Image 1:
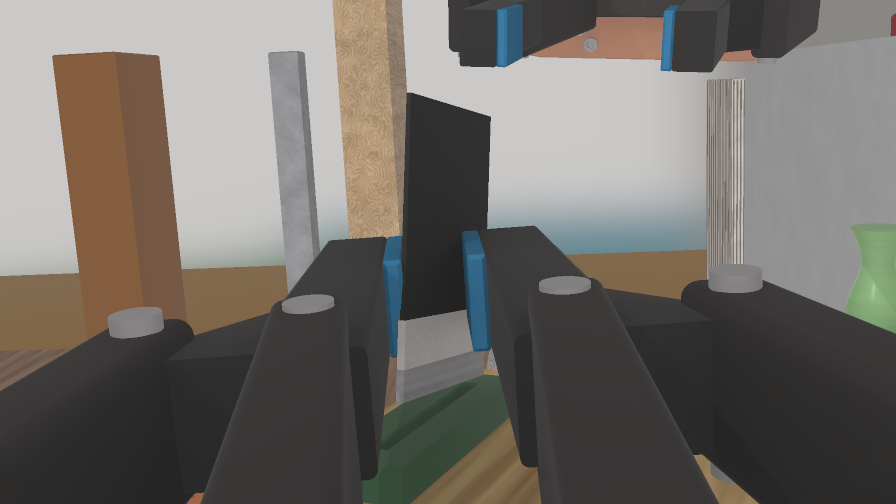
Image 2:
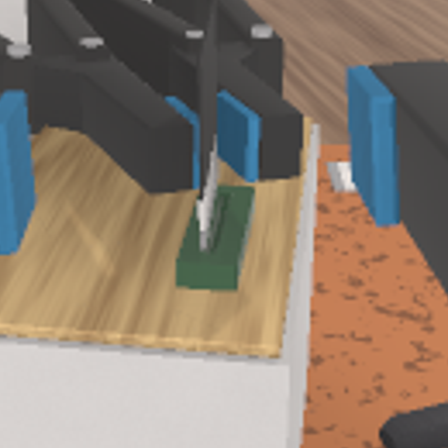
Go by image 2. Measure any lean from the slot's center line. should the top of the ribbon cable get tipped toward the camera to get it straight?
no
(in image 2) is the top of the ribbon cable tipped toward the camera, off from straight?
yes
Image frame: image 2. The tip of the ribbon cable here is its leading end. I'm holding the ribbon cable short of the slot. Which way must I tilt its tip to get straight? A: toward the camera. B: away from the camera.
A
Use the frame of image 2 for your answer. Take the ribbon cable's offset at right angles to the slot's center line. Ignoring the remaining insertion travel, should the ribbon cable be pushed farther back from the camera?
Yes.
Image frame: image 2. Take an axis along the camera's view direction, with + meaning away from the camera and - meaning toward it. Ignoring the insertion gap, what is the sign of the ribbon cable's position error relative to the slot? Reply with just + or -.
-
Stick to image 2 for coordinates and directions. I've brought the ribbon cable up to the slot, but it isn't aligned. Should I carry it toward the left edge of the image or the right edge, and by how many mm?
The right edge, 1.6 mm
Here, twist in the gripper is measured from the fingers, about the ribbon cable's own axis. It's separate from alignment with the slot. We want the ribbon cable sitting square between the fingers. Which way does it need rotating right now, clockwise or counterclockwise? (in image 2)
It needs rotating counterclockwise, by 26.3°.
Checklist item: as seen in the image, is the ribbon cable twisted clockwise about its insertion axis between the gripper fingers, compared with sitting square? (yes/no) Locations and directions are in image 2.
Yes
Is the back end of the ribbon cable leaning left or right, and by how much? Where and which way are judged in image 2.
Left, 1.6°
